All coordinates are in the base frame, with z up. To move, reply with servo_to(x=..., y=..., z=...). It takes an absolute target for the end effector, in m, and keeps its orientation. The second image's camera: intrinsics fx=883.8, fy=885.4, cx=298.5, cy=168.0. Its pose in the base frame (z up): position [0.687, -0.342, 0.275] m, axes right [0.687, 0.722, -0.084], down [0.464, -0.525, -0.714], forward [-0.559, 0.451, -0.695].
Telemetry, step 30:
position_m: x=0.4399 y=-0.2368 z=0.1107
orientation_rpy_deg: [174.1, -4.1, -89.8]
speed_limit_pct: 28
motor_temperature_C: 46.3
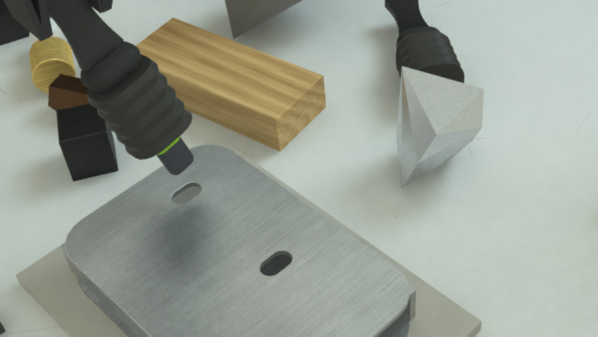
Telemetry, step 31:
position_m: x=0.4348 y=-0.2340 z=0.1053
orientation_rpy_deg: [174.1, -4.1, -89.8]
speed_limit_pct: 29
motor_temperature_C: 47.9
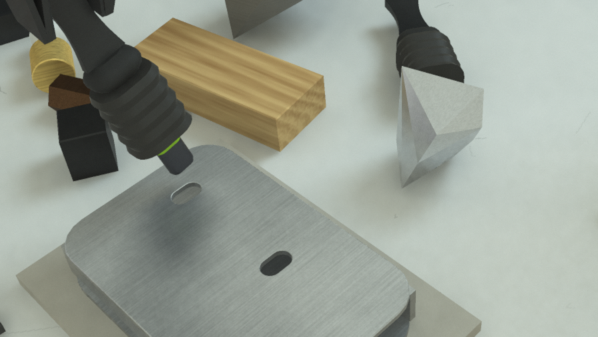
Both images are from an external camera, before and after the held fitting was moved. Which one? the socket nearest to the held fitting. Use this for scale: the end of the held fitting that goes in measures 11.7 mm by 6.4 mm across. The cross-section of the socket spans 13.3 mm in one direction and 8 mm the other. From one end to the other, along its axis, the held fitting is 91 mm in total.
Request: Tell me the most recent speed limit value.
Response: 29%

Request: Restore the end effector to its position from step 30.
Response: servo_to(x=0.4399, y=-0.2368, z=0.1107)

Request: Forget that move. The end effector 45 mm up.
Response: servo_to(x=0.4348, y=-0.2340, z=0.1503)
